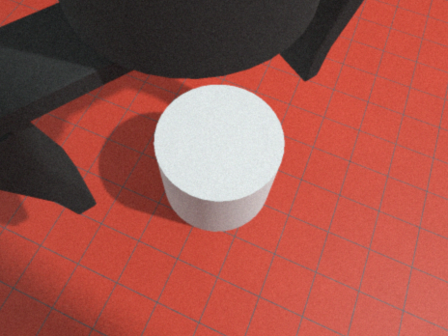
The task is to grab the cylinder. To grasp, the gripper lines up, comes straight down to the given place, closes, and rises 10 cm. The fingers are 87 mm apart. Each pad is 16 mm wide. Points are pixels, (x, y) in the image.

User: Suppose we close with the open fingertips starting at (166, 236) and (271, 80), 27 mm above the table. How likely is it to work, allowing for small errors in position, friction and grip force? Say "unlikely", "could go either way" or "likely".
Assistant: likely
